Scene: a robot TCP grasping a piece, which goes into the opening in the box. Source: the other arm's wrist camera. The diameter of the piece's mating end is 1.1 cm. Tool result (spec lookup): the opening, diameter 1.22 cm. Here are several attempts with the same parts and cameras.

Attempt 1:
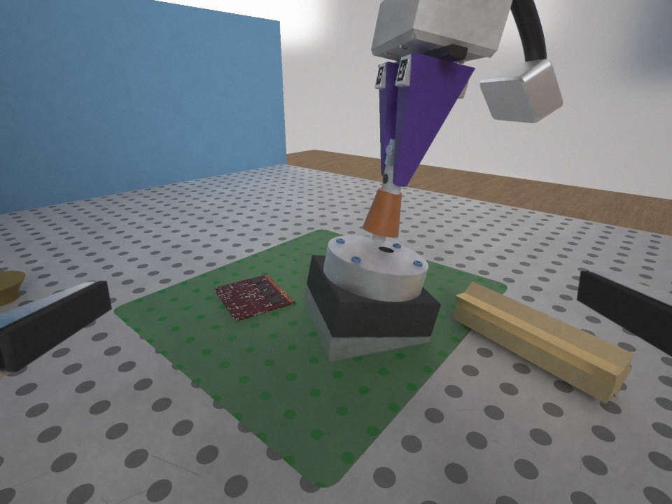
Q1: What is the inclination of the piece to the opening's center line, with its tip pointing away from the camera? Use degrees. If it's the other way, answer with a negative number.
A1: 0
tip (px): [378, 240]
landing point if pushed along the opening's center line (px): [377, 243]
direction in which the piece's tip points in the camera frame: [-0.19, 0.92, 0.34]

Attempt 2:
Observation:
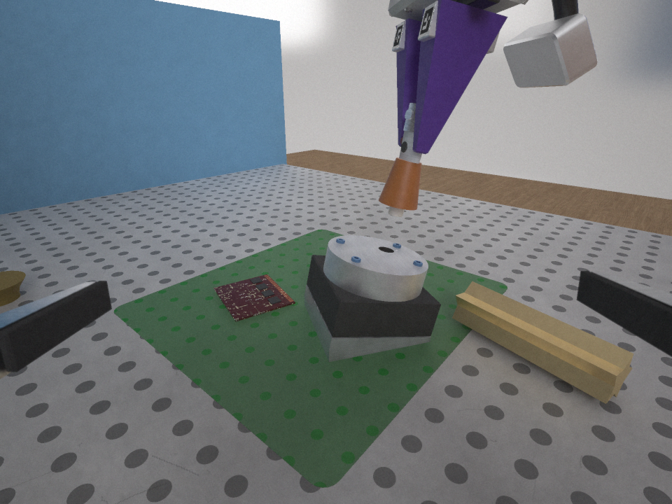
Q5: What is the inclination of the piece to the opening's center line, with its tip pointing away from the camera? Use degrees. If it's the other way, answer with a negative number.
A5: 0
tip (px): [395, 214]
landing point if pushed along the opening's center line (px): [386, 249]
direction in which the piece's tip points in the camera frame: [-0.19, 0.92, 0.34]

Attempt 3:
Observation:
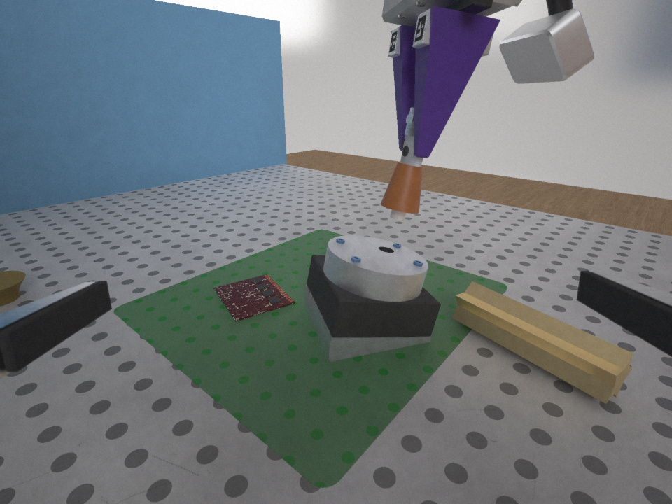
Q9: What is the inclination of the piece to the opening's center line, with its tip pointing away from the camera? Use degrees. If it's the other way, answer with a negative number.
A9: -2
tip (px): [397, 218]
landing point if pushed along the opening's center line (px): [388, 250]
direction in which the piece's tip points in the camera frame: [-0.18, 0.93, 0.31]

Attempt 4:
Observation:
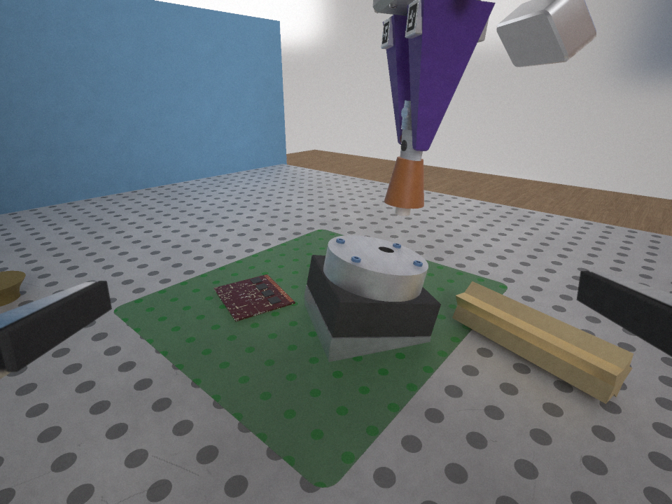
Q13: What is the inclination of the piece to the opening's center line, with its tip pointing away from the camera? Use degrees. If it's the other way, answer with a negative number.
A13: +3
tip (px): [402, 213]
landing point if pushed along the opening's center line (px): [392, 251]
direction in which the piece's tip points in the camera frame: [-0.07, 0.93, 0.37]

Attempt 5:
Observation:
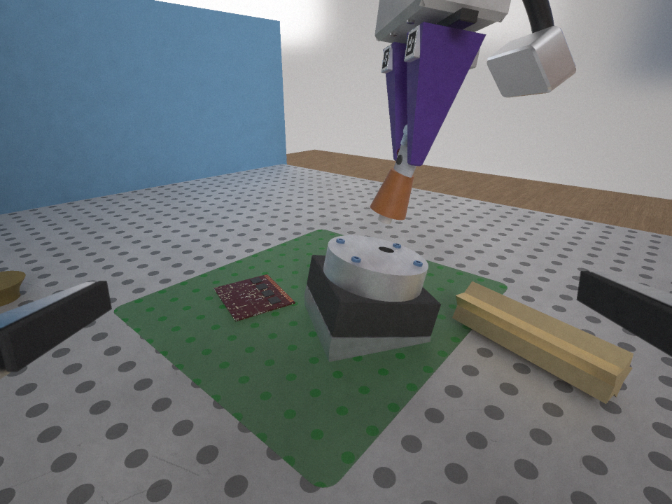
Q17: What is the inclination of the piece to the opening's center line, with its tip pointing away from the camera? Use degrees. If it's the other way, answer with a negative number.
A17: +3
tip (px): [384, 221]
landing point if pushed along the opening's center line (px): [378, 242]
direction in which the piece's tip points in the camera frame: [-0.29, 0.87, 0.40]

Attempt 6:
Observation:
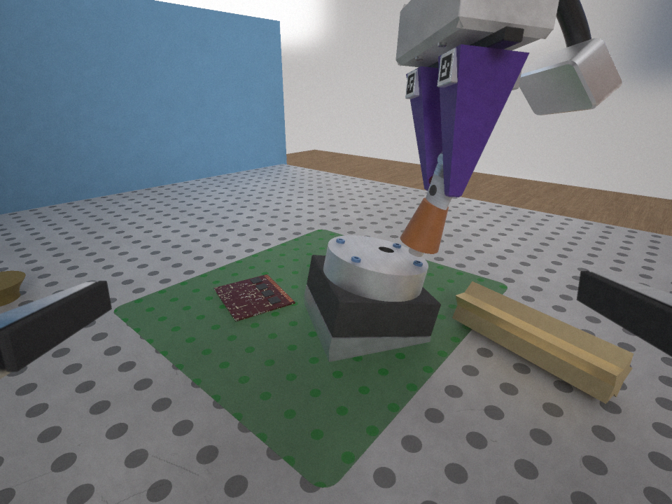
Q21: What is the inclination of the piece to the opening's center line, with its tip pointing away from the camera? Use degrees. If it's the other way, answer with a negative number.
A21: +5
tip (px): [415, 253]
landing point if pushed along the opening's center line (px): [413, 260]
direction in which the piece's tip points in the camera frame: [-0.26, 0.86, 0.43]

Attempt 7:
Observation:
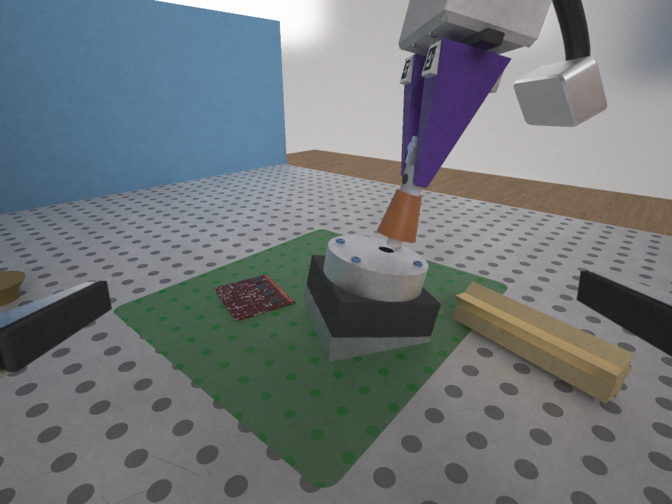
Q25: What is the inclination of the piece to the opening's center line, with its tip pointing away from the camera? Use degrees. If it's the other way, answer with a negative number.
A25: -2
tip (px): [393, 245]
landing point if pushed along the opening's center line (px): [390, 254]
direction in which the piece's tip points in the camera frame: [-0.24, 0.92, 0.31]
